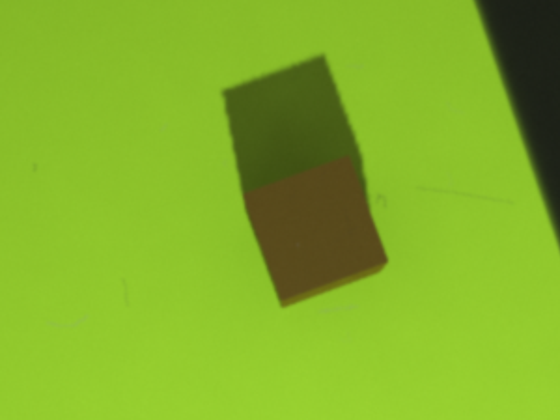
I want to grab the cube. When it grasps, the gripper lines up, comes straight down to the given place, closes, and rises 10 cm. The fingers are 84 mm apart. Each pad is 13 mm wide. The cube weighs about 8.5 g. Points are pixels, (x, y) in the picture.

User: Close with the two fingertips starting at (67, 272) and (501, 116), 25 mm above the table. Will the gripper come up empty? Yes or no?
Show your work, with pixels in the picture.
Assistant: Way in: clear.
Between the pads: nothing. They close 4 mm short of it.
Answer: Yes
